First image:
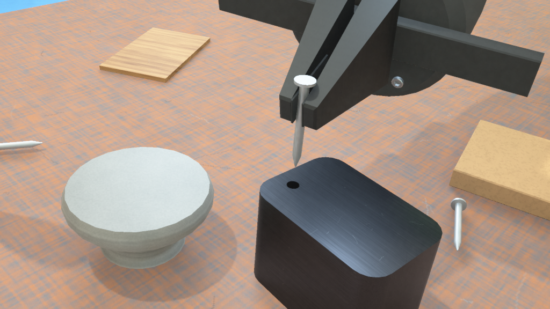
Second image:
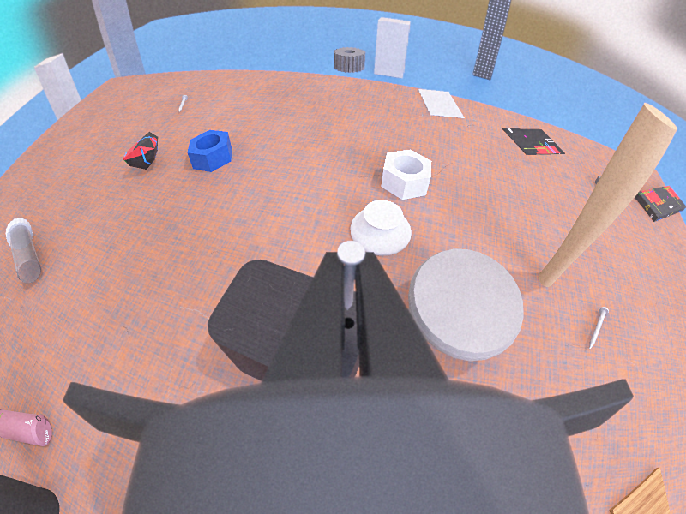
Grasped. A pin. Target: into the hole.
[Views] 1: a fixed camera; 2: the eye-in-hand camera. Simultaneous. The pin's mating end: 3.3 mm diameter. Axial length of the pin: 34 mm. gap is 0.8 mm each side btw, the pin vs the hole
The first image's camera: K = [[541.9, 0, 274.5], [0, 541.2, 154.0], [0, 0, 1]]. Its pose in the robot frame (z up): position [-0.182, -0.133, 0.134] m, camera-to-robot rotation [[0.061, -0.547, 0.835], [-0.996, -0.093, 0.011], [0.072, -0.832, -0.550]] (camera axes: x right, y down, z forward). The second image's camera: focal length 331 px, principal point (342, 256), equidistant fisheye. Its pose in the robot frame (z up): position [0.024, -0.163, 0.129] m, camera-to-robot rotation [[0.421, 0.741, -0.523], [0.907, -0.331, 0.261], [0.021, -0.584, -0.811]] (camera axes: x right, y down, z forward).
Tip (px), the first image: (295, 166)
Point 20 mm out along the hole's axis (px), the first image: (298, 139)
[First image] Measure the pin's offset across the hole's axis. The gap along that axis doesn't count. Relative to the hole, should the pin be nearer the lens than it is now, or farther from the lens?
Farther
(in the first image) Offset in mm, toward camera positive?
1.3 mm
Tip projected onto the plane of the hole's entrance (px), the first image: (293, 187)
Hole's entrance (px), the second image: (348, 323)
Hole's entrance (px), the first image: (293, 184)
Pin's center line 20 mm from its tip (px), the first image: (300, 117)
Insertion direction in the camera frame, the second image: [-0.02, 0.58, 0.81]
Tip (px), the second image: (347, 309)
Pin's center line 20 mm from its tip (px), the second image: (349, 279)
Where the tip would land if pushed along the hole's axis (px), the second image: (346, 320)
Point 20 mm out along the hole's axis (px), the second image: (350, 297)
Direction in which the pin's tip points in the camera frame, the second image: [-0.02, 0.58, 0.81]
